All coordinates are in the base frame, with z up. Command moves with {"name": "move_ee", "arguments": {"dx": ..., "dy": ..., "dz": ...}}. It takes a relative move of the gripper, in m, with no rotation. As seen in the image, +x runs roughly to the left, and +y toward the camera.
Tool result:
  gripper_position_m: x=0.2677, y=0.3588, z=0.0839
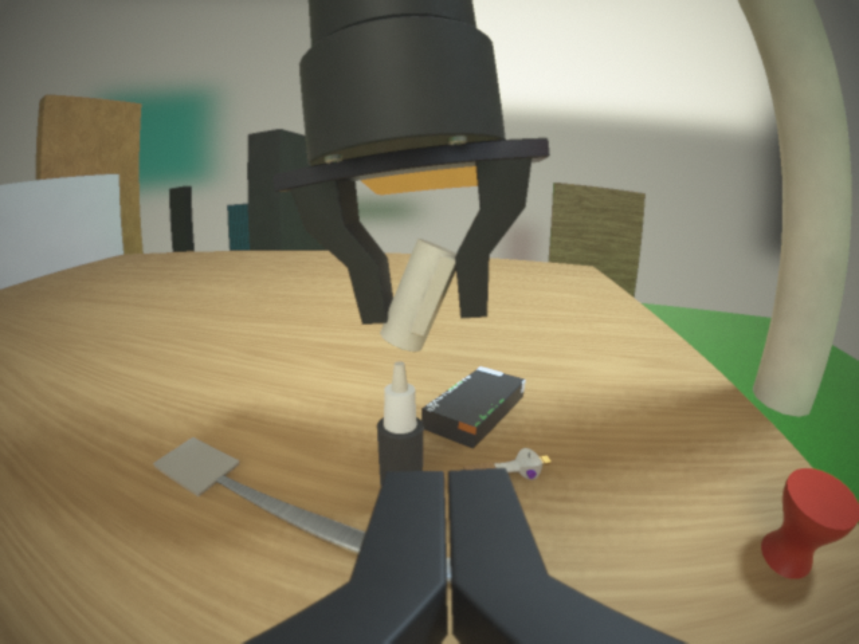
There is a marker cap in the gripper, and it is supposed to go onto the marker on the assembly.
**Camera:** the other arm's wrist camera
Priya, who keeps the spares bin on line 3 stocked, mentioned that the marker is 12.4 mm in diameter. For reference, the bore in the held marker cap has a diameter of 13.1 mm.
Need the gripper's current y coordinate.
0.3588
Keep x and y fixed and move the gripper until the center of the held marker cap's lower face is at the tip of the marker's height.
{"name": "move_ee", "arguments": {"dx": 0.0000, "dy": 0.0000, "dz": -0.0076}}
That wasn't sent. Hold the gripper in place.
{"name": "move_ee", "arguments": {"dx": 0.0000, "dy": 0.0000, "dz": 0.0000}}
